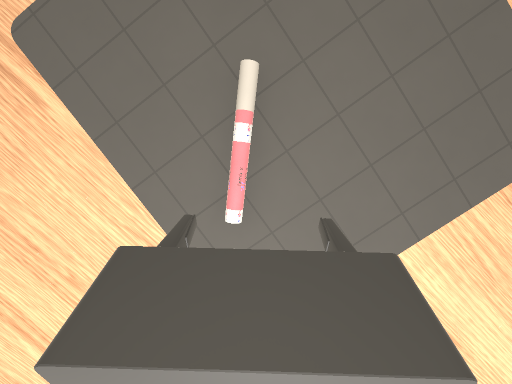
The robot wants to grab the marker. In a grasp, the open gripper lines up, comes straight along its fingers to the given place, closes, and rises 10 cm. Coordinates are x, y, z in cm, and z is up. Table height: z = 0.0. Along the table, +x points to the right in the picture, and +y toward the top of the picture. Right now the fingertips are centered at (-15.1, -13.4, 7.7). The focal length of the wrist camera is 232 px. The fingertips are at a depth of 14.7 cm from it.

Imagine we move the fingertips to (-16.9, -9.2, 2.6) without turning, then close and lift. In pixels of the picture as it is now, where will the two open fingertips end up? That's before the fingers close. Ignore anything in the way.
(189, 154) and (283, 156)

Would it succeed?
No.
